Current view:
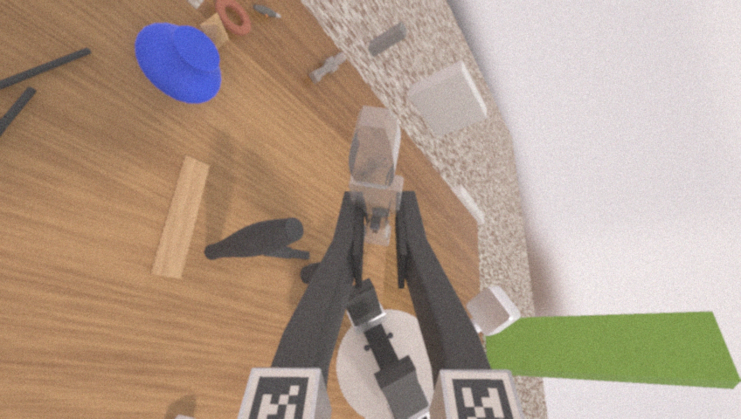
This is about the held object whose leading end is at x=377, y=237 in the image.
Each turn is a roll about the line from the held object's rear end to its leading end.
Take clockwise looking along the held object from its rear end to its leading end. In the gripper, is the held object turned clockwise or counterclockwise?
clockwise

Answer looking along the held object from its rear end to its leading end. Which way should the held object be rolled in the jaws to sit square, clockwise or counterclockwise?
counterclockwise
